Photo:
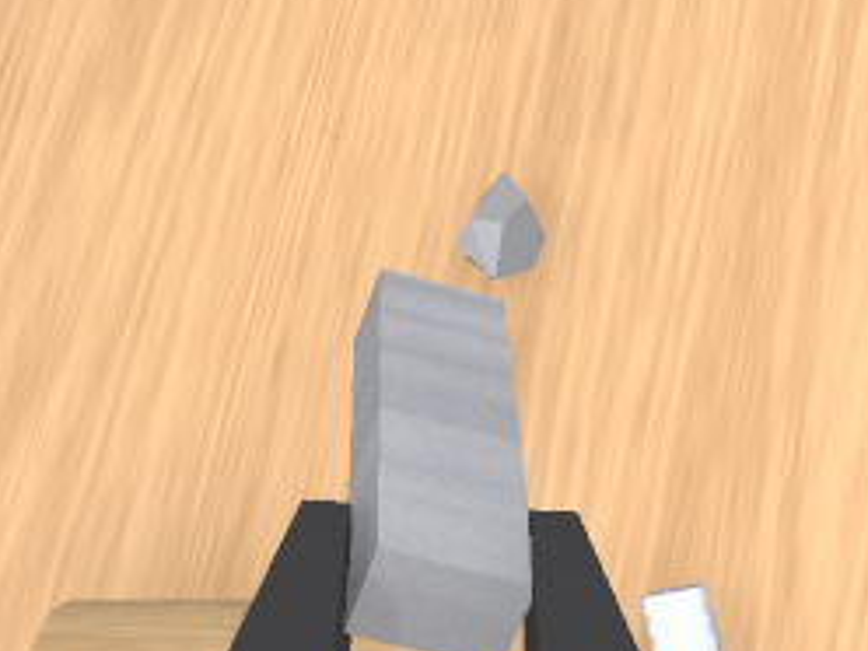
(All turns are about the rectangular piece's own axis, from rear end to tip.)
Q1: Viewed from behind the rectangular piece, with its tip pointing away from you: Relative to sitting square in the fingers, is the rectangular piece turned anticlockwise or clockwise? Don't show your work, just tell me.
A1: Clockwise
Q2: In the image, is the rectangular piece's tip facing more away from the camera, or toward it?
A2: Away
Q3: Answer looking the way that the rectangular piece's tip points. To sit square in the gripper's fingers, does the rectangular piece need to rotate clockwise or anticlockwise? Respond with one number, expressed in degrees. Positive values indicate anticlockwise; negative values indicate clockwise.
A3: +17.2
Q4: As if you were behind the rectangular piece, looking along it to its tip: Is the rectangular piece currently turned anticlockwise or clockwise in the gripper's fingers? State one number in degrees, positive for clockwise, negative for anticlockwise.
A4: +17.2
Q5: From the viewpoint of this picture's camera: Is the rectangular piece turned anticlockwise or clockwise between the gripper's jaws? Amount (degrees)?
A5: Clockwise, 17.2°
